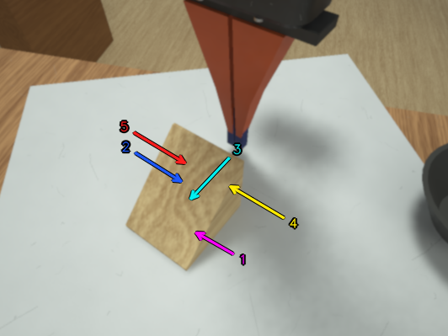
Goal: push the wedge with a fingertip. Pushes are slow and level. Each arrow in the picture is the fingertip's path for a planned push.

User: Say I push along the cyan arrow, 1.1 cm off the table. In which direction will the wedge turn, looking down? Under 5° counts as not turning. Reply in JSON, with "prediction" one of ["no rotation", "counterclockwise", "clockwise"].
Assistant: {"prediction": "no rotation"}
